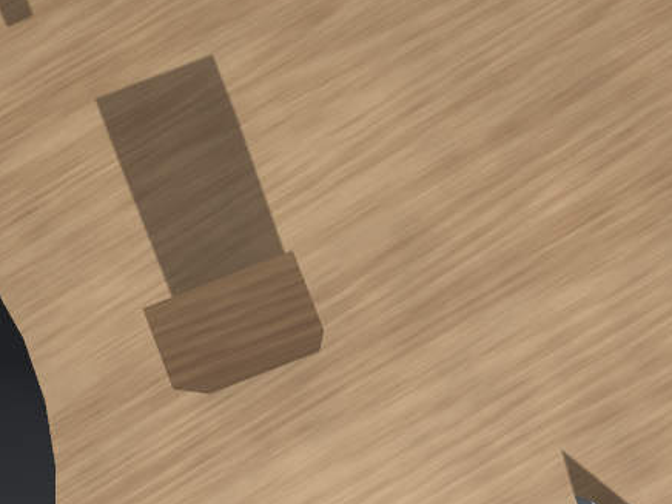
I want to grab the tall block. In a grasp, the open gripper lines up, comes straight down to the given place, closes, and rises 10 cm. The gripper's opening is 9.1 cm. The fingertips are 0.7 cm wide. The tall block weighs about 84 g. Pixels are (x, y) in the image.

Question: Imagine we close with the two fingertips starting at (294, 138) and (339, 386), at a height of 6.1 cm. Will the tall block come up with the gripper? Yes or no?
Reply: No
